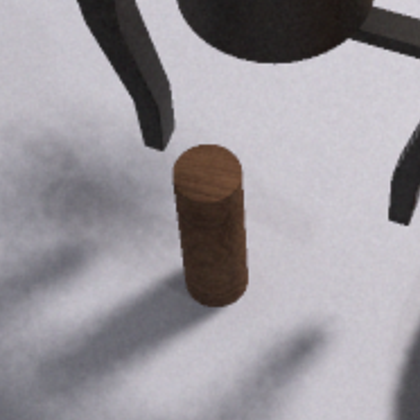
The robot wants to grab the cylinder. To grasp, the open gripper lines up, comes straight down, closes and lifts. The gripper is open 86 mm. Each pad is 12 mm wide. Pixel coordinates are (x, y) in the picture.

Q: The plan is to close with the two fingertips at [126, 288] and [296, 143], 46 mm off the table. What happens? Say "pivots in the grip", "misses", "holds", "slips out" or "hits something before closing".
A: holds
